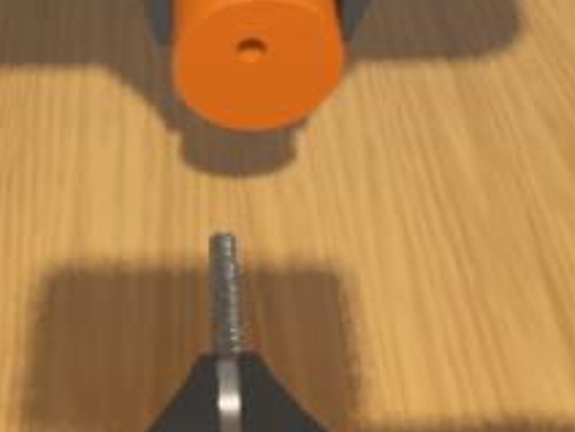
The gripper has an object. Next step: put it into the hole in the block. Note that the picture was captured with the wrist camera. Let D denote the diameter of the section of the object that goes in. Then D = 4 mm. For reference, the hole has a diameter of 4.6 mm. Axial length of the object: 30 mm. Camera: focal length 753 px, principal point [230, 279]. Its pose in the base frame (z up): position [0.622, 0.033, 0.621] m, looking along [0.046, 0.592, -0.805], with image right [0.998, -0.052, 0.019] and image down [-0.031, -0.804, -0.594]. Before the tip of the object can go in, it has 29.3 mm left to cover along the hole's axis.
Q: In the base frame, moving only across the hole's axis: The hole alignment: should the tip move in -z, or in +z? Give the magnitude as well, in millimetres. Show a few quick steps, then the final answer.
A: Move right ≈ 6.2 mm, along [1.00, -0.01, 0.08]
Move away from the camera ≈ -7.4 mm, along [0.08, 0.08, -0.99]
z: 6.2 × 0.08 + -7.4 × -0.99 = 7.8 mm
So: +z, 7.8 mm
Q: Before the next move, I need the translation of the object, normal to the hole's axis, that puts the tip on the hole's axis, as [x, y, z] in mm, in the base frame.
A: [5.6, -0.6, 7.8]
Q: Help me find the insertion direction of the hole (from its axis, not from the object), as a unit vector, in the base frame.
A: [0.00, 1.00, 0.08]
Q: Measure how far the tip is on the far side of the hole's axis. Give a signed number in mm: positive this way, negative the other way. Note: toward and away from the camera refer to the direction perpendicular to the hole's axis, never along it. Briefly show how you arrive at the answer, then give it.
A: Tip at [222, 238], hole at [251, 50]
Gap along the axis ≈ 29.3 mm
Pushed straight in, it lands at [214, 89]
Its miss has a component of 35.9 px away from the camera
Scale that way ≈ 4.86 px/mm
Offset = 35.9 / 4.86 = 7.4 mm
So: 7.4
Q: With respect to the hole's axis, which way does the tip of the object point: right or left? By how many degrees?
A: 0°
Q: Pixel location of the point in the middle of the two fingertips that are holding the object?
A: [229, 377]
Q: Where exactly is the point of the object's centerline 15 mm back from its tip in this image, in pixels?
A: [227, 335]
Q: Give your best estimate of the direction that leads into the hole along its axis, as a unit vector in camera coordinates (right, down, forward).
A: [-0.05, -0.85, 0.53]
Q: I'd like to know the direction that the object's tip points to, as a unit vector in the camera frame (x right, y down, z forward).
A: [-0.05, -0.87, 0.49]
